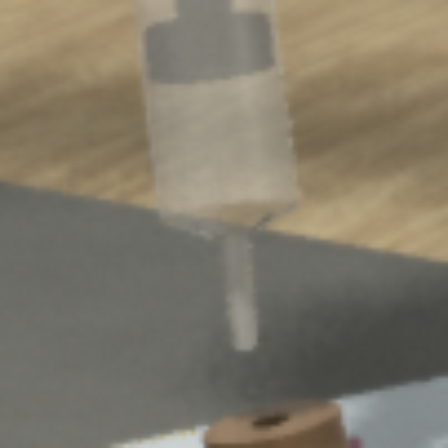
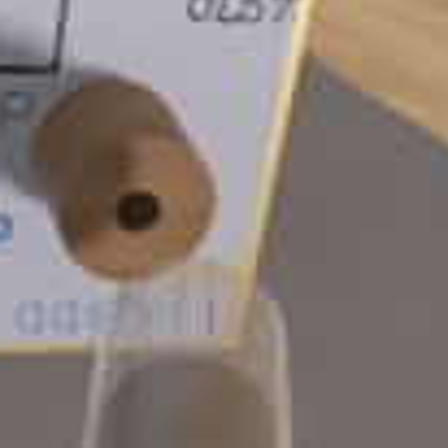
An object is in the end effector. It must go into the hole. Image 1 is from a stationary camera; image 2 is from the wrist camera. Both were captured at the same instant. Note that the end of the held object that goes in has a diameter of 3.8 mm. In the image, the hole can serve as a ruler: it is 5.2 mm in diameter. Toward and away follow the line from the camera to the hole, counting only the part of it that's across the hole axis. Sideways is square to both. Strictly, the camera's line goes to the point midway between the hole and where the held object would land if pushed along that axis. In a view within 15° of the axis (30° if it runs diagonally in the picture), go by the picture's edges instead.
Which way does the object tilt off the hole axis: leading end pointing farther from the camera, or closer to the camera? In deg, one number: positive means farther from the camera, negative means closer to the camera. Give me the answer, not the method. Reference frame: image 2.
15
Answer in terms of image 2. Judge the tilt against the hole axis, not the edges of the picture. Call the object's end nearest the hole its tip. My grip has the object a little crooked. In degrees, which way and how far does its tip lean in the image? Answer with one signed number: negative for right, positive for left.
-13°
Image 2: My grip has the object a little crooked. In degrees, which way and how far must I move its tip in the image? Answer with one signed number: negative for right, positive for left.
13°
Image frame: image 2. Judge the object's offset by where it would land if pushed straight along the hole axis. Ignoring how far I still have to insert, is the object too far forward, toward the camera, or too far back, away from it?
It's too far back.
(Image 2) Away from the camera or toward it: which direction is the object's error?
Away from the camera.
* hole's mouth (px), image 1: [270, 421]
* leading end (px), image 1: [246, 346]
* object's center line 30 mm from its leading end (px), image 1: [216, 104]
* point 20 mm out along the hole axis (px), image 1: [234, 265]
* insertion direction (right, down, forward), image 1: [0.24, 0.96, 0.14]
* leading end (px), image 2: [196, 268]
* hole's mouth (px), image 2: [138, 212]
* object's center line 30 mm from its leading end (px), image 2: [188, 413]
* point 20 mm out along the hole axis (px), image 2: [190, 313]
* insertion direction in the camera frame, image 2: [-0.21, -0.56, 0.80]
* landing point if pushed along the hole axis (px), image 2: [168, 216]
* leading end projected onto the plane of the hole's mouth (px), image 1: [266, 429]
